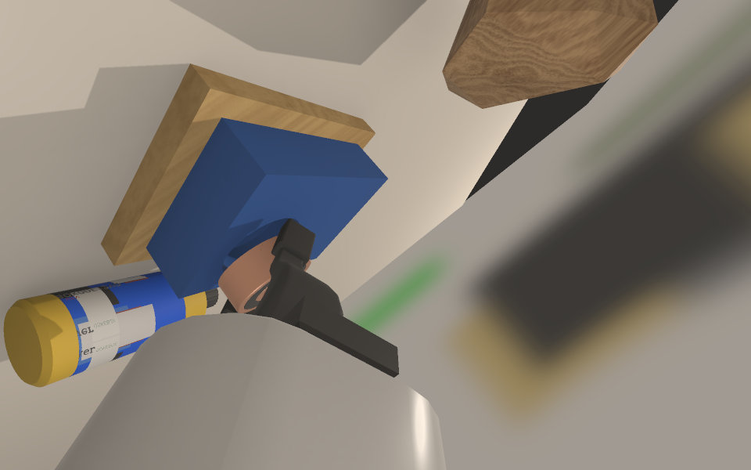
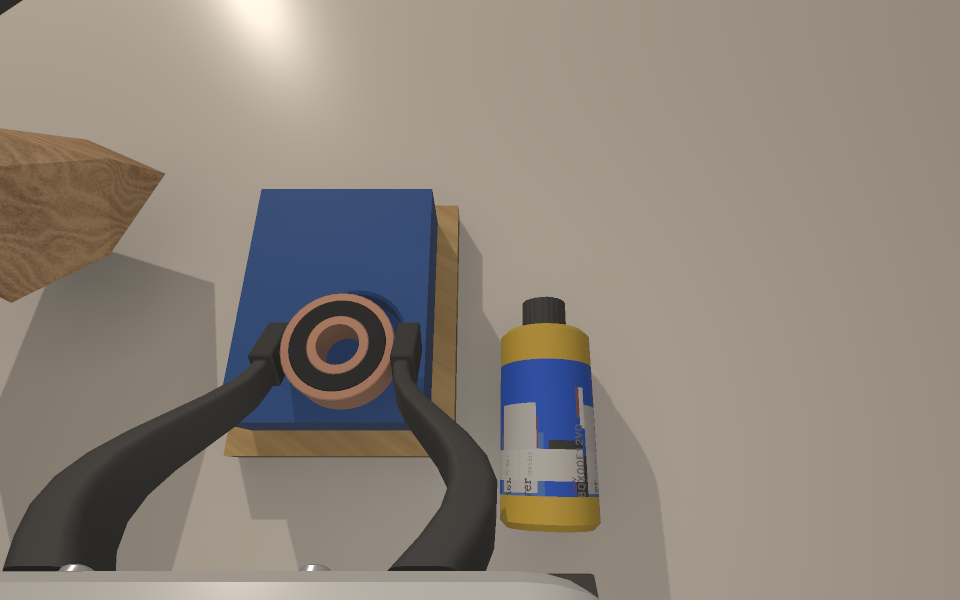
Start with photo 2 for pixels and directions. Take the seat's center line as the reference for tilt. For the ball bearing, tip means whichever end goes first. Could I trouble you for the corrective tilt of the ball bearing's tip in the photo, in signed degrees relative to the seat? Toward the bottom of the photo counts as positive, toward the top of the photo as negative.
-3.4°
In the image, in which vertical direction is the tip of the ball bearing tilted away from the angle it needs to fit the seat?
Down
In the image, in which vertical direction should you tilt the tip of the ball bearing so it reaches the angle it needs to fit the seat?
Up
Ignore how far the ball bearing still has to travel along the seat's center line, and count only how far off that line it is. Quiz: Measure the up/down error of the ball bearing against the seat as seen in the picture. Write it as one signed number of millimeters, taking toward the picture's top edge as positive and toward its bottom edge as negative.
-7.1 mm
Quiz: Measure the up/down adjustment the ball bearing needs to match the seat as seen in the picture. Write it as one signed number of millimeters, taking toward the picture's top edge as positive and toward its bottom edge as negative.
+7.1 mm
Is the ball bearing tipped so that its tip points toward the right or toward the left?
Its tip points toward the left.
